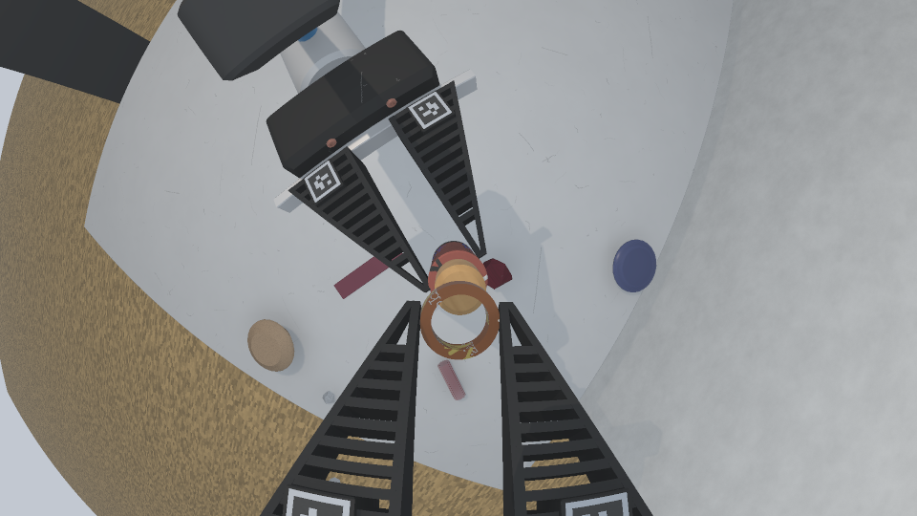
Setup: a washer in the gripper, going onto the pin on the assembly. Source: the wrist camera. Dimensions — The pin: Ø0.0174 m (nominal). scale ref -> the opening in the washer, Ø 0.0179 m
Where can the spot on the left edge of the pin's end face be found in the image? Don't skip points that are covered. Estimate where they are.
(440, 291)

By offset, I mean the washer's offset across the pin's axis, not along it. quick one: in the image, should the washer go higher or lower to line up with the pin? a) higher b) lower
a

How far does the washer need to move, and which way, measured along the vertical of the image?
7.7 mm toward the top

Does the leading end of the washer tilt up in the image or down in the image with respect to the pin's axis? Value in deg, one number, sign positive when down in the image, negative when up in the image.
0

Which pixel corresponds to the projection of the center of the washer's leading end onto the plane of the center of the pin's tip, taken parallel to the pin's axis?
(457, 314)

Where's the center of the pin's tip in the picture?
(460, 291)

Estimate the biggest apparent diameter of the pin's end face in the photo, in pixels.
41 px

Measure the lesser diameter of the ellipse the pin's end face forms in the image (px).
39 px
